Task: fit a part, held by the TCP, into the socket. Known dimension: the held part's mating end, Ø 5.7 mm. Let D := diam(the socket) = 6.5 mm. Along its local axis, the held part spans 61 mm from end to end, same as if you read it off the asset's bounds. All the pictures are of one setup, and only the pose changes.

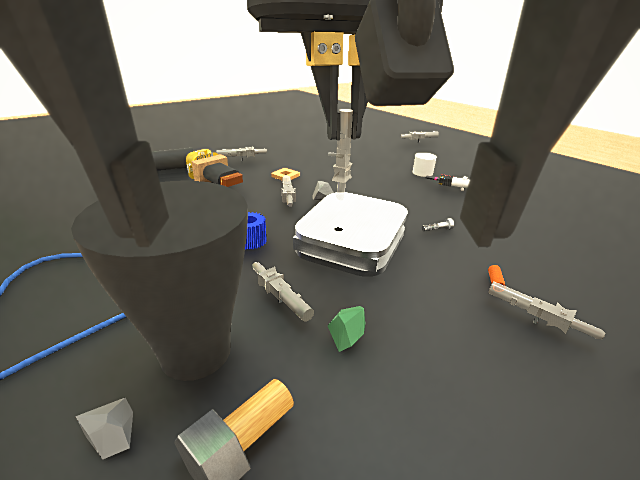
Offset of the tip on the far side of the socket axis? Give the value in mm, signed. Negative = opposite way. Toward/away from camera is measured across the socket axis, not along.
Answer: 0

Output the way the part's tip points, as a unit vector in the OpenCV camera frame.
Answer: [-0.03, 0.85, 0.52]

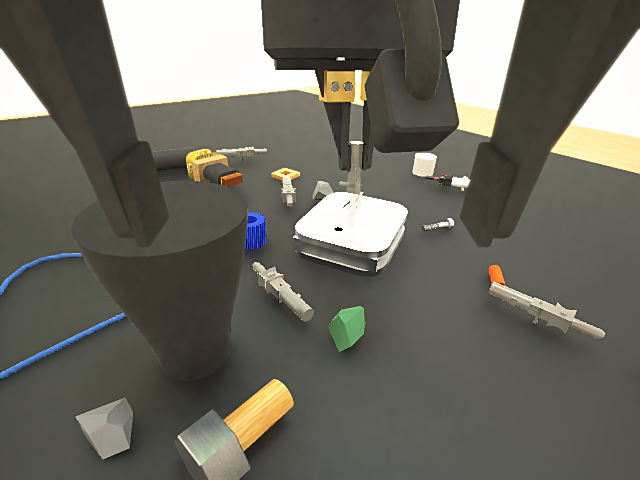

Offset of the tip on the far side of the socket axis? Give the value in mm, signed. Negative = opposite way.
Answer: -5

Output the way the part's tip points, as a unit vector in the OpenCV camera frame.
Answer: [-0.02, 0.87, 0.48]

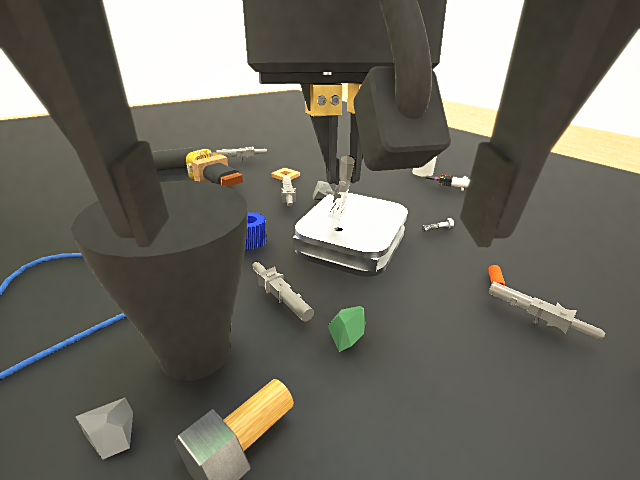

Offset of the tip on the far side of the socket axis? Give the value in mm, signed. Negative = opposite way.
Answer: -1

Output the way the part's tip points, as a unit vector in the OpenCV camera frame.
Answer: [-0.11, 0.69, 0.72]

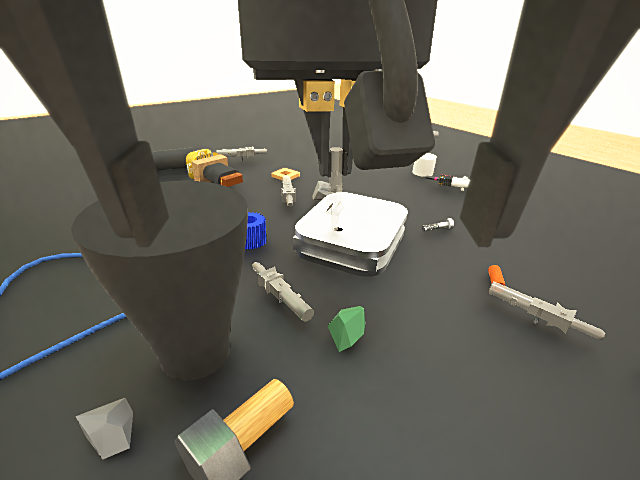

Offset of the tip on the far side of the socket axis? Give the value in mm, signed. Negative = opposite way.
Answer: -1

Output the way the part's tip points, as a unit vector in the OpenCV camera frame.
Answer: [0.00, 0.85, 0.53]
